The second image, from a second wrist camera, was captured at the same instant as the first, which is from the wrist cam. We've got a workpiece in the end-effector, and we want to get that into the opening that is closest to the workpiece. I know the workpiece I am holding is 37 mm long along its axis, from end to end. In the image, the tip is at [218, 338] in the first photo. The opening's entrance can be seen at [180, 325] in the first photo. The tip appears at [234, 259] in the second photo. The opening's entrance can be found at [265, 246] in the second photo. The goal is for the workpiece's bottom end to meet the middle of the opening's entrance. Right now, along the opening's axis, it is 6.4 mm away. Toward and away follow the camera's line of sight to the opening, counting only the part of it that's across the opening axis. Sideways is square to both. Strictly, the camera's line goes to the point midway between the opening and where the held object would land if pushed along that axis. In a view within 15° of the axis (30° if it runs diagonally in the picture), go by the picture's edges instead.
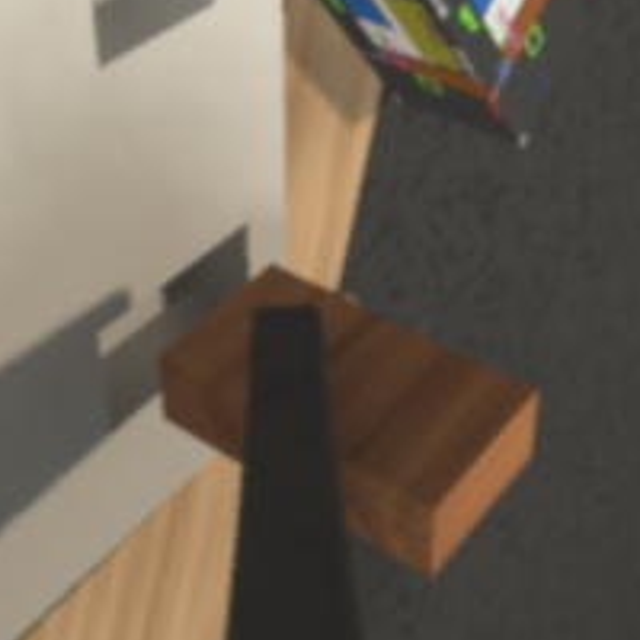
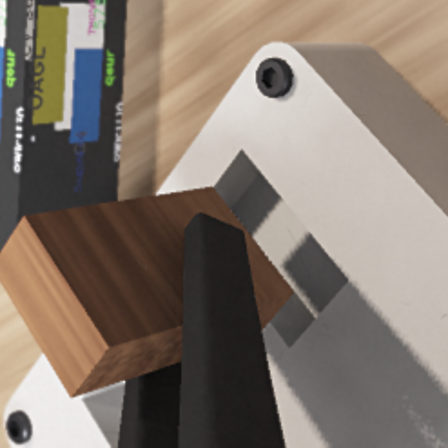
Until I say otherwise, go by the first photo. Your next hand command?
It's lined up and straight, so push it straight in.
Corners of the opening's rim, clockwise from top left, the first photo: [98, 333], [247, 221], [250, 317], [109, 435]
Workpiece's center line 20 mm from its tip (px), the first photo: [354, 411]
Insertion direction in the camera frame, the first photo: [-0.79, -0.30, 0.53]
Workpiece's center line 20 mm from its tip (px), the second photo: [142, 281]
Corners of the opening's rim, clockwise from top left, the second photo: [241, 148], [349, 280], [289, 348], [191, 216]
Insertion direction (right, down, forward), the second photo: [0.66, 0.01, 0.75]
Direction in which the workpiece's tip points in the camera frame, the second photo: [0.66, 0.01, 0.75]
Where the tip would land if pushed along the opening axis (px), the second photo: [260, 253]
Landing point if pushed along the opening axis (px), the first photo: [179, 317]
